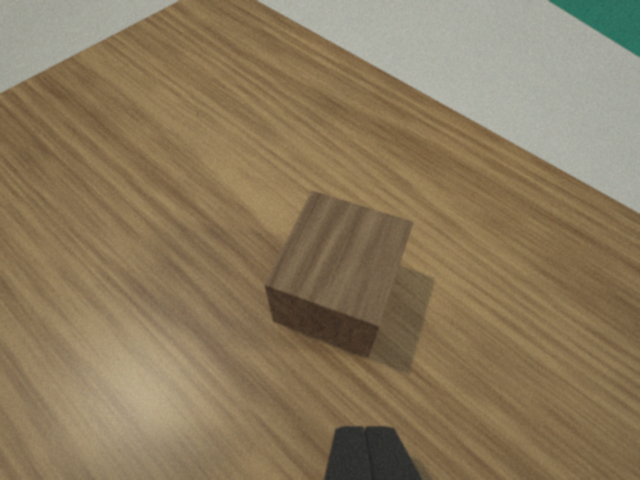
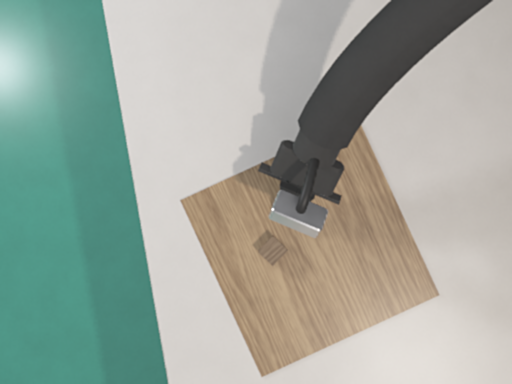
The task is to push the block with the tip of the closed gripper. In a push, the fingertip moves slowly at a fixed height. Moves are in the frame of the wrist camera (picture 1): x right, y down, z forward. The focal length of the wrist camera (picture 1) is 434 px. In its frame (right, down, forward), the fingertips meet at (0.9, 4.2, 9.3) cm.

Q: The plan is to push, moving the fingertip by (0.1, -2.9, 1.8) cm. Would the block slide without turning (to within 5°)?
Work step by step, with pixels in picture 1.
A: The push goes from (364, 434) to (360, 290).
In picture 1, it goes mostly up.
The center of mass is at (340, 273). Projected to the push's height, it's at (341, 263).
The push's line passes right of the center of mass.
Pushing up, right of the center of mass, turns it counterclockwise.
Answer: No.

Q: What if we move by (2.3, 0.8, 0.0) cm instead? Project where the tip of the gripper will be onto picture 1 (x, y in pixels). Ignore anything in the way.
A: (471, 471)

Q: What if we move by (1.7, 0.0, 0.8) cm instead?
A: (433, 418)

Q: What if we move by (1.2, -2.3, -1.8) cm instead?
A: (445, 345)

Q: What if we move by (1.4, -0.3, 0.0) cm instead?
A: (431, 421)
